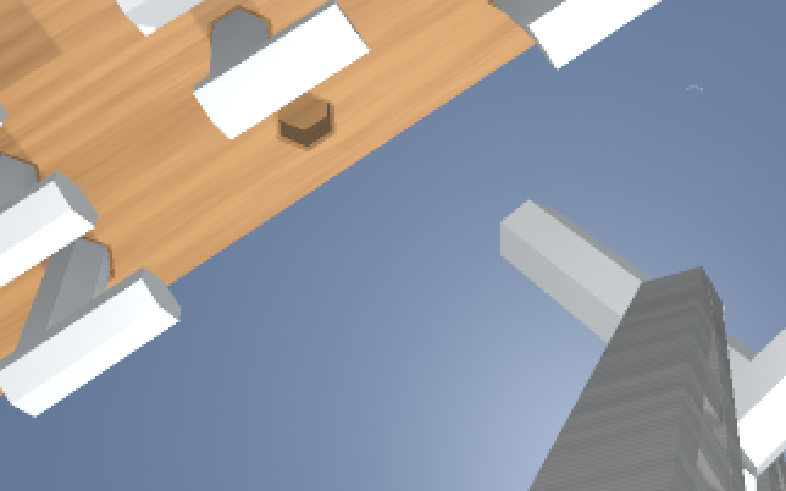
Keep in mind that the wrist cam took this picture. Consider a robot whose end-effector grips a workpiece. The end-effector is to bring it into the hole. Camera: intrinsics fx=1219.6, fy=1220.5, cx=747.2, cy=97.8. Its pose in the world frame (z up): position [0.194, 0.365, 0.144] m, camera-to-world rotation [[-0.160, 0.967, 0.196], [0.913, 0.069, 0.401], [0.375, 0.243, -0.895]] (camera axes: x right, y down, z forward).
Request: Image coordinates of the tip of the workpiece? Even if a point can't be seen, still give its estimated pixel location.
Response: [526, 230]
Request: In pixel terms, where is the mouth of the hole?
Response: [305, 120]
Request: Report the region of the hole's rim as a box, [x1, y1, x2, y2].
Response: [278, 94, 331, 146]
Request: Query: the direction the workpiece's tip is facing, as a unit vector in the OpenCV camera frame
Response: [-0.61, -0.29, 0.73]
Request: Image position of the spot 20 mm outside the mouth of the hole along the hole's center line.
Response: [312, 161]
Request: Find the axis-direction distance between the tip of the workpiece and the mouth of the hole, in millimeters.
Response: 53.9 mm
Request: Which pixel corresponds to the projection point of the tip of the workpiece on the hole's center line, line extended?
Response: [331, 256]
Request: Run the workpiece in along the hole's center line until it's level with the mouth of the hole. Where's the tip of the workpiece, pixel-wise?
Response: [449, 106]
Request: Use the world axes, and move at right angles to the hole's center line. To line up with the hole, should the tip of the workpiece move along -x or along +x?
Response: +x
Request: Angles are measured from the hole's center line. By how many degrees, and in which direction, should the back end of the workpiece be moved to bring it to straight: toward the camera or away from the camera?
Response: 10°, toward the camera
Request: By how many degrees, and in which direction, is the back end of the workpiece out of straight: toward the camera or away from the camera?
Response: 10°, away from the camera
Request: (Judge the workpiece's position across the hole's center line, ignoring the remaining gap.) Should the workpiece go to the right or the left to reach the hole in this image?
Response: The left
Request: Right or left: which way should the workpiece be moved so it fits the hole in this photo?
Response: left
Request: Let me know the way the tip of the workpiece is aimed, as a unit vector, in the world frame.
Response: [-0.04, -0.29, -0.96]
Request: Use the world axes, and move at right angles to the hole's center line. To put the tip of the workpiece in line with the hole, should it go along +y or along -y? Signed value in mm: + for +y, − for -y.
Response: -20.0
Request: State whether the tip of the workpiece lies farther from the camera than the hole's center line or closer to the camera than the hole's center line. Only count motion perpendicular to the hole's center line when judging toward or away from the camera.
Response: Farther
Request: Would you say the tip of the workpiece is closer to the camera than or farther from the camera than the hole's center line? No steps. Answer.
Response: Farther
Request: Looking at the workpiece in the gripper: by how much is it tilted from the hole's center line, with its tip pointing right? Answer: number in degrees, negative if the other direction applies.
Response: -14
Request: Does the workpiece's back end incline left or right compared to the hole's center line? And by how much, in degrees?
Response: Right, 14°
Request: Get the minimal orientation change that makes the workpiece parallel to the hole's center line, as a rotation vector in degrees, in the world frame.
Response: [17, -2, 0]
